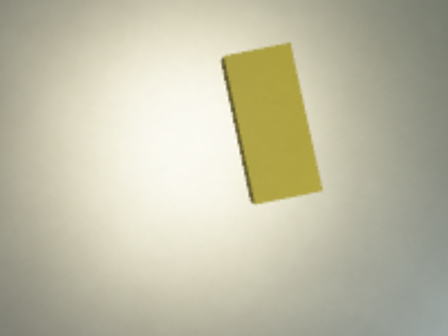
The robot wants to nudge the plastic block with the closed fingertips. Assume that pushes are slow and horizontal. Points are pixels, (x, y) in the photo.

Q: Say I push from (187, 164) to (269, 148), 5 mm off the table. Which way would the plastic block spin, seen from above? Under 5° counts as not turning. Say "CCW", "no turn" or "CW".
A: CCW
